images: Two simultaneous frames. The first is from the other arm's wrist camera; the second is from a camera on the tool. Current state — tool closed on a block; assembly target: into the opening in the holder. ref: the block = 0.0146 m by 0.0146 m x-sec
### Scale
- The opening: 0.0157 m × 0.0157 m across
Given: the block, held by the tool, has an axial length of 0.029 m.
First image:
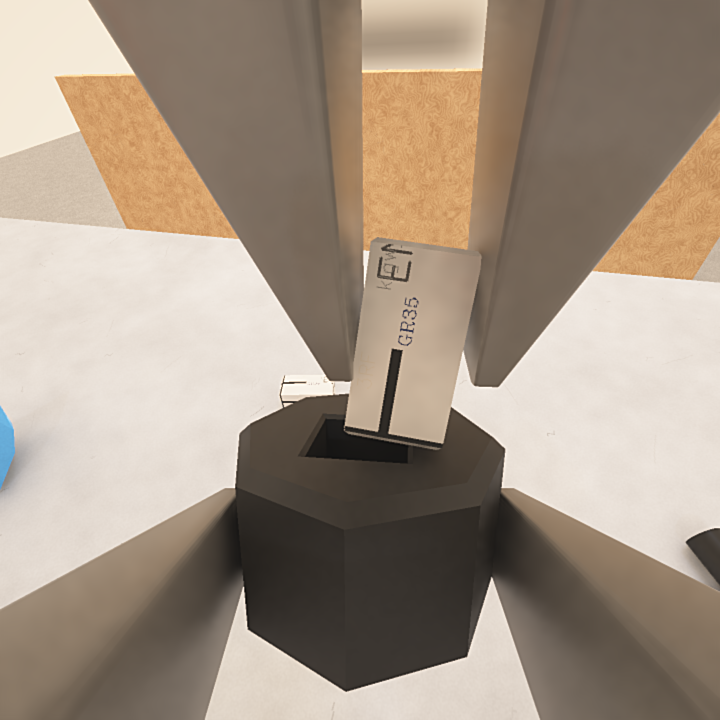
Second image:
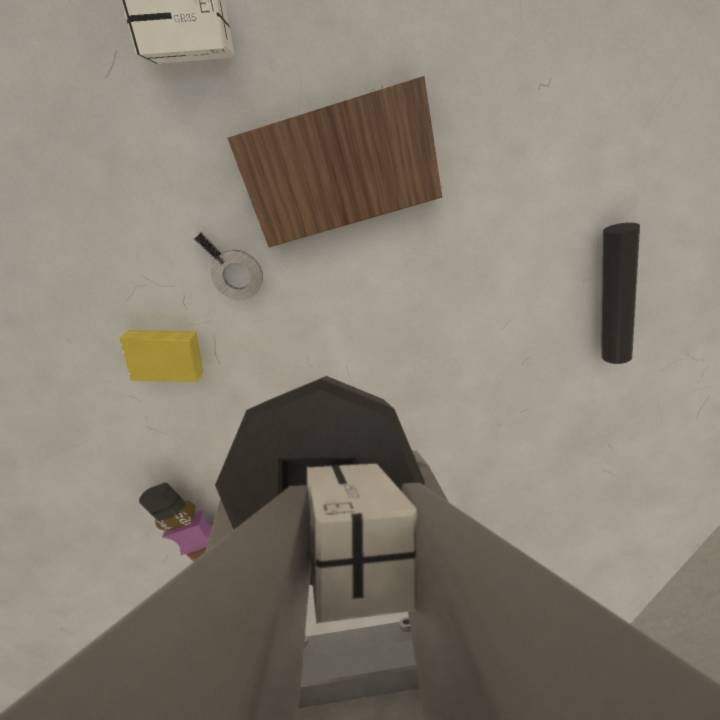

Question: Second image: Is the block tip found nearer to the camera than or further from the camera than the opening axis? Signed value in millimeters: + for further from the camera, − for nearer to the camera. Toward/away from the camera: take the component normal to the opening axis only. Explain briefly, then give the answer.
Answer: The second image: tip at [341, 498], opening at [317, 497]
The first image: tip at [393, 424], opening at [361, 435]
Let g be the gap along the axis, d the offset away from the second image's camera, and s the offset to the right in the second image
s ≈ 5.2 mm
In the second image it looks -0.8 mm out along the axis: 0.33 g + 0.94 d - 0.08 s = -0.8
In the first image it looks 1.8 mm out along the axis: 0.91 g - 0.41 d - 0.1 s = 1.8
Solving: g = 2.0 mm, d = -1.1 mm
So: -1.1
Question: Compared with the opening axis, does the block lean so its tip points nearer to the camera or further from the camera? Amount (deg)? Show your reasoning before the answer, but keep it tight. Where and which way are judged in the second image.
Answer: Tip at [341, 498]
20 mm back along its center line: [358, 539]
If it were straight, that would be at [340, 541]
The difference has a component of 3.0 px nearer to the camera
At about 6.25 px/mm, that's 3.0 / 6.25 = 0.5 mm
Its back end leans asin(0.5 / 20) = 1° that way, so its tip points further from the camera
So: 1° further
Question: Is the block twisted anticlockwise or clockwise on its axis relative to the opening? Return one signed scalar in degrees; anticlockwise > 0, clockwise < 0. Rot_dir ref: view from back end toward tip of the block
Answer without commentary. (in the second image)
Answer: 1
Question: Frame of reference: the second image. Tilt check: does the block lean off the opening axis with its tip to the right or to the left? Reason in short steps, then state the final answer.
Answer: Tip at [341, 498]
20 mm back along its center line: [358, 539]
If it were straight, that would be at [340, 541]
The difference has a component of 16.9 px to the right
At about 6.19 px/mm, that's 16.9 / 6.19 = 2.7 mm
Its back end leans asin(2.7 / 20) = 8° that way, so its tip points to the left
So: left
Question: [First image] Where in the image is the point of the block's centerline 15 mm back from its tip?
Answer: [408, 336]
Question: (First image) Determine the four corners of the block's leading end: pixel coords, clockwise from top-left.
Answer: [359, 403], [430, 416], [436, 449], [348, 433]
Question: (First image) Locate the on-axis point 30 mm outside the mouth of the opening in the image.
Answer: [361, 249]
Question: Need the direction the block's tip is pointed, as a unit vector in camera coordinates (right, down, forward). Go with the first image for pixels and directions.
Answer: [-0.14, 0.96, 0.25]
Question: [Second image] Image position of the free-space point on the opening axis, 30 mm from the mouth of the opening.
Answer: [302, 571]
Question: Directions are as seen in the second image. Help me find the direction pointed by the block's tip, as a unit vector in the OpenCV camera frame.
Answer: [-0.18, 0.02, 0.98]
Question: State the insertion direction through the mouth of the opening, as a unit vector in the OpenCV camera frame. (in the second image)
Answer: [-0.04, 0.01, 1.00]
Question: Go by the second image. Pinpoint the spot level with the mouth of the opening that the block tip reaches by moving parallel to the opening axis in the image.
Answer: [341, 495]
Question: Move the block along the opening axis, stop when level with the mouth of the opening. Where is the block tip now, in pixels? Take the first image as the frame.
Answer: [393, 435]
